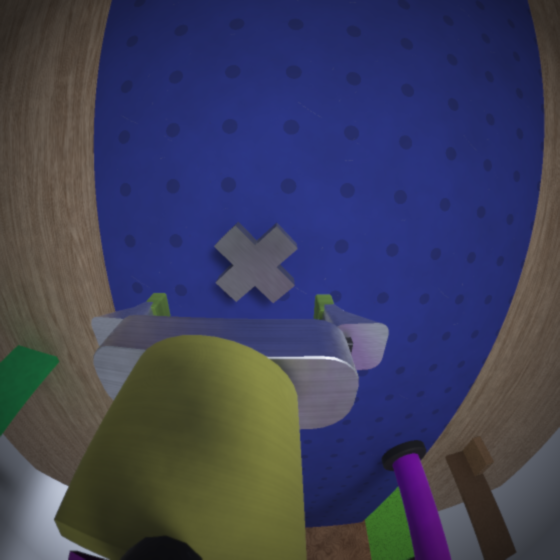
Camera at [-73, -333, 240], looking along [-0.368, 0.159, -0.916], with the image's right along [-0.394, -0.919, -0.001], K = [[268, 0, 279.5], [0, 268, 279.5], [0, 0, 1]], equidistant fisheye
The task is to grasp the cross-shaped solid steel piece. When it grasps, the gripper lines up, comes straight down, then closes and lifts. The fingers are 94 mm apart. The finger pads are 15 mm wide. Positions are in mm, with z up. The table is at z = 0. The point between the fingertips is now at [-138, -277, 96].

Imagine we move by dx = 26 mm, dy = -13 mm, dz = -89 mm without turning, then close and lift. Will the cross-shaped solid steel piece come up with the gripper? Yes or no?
No

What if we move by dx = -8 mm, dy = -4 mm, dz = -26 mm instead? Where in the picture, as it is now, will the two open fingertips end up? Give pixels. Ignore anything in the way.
[191, 294] and [319, 296]

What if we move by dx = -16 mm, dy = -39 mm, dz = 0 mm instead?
[231, 304] and [378, 304]
